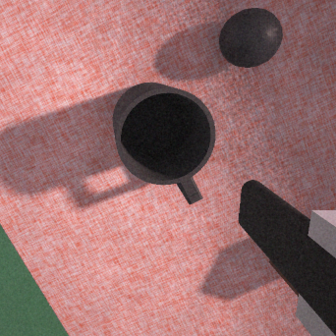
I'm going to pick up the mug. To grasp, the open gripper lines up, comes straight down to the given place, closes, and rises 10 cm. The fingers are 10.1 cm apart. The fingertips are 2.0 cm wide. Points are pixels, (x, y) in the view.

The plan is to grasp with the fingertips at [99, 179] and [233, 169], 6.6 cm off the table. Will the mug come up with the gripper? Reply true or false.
false
